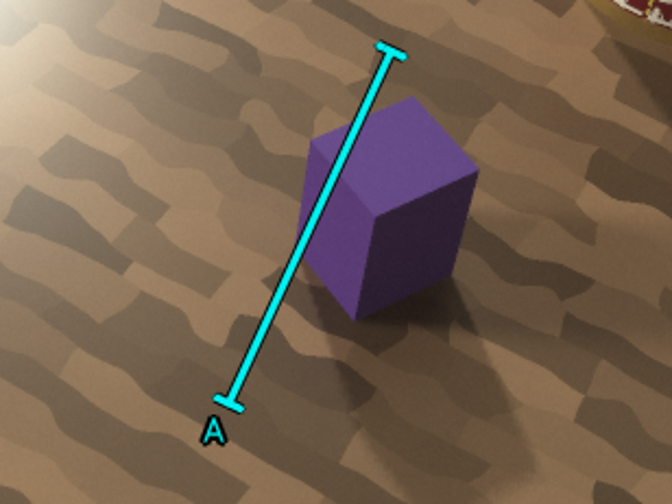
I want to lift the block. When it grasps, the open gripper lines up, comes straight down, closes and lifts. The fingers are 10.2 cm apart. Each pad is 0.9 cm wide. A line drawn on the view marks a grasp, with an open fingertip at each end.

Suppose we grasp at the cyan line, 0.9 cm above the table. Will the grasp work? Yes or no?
No
